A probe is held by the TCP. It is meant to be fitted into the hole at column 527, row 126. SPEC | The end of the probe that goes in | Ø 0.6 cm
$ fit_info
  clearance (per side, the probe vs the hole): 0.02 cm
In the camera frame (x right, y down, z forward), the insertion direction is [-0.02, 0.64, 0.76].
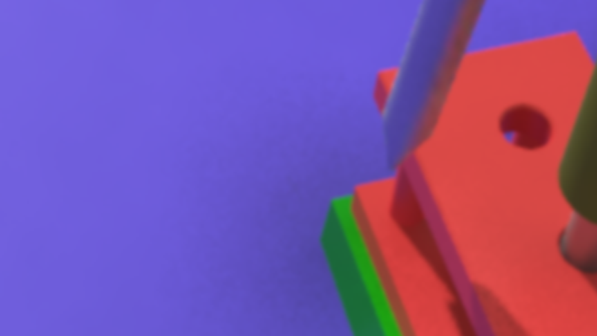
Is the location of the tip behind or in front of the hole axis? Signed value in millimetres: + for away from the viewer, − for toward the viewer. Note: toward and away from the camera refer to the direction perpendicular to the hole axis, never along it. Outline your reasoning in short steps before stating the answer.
Tip at (391, 167), hole at (527, 126)
Gap along the axis ≈ 6.8 mm
Pushed straight in, it lands at (384, 200)
Its miss has a component of 109.8 px toward the viewer
Scale that way ≈ 6.71 px/mm
Offset = 109.8 / 6.71 = 16.4 mm
Answer: -16.4
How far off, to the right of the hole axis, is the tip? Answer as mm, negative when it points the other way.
-14.0
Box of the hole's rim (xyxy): [501, 105, 553, 147]
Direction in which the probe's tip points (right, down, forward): [-0.11, 0.64, 0.76]
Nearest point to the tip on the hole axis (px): (538, 93)
